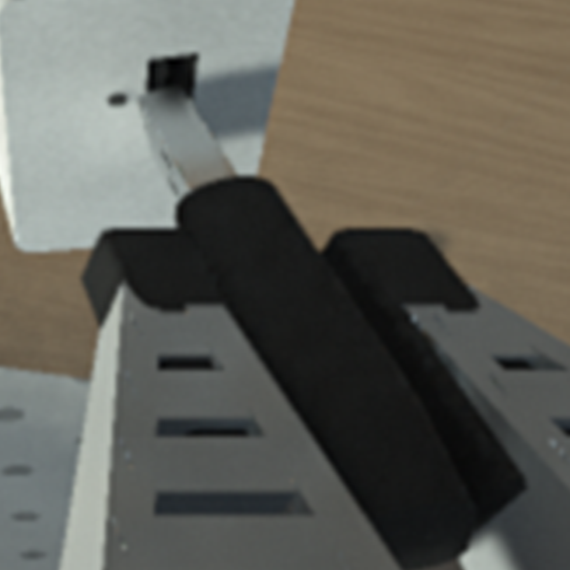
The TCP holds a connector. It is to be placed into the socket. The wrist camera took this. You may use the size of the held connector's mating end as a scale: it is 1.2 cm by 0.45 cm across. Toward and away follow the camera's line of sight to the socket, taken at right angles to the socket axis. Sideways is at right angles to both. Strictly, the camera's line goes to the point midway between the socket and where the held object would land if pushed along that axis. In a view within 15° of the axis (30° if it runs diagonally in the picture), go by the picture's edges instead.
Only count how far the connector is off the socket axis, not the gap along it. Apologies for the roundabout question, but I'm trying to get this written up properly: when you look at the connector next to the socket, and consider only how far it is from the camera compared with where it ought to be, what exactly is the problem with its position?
It's too far from the camera
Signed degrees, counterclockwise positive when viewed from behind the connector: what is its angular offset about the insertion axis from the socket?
+10
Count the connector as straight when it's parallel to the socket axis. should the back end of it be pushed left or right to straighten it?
left
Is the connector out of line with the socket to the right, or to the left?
left
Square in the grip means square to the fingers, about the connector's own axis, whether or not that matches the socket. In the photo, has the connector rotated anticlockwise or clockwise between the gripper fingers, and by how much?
It has rotated 25° anticlockwise between the fingers.
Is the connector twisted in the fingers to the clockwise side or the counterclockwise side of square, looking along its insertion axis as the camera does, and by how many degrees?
the counterclockwise side, 25 degrees
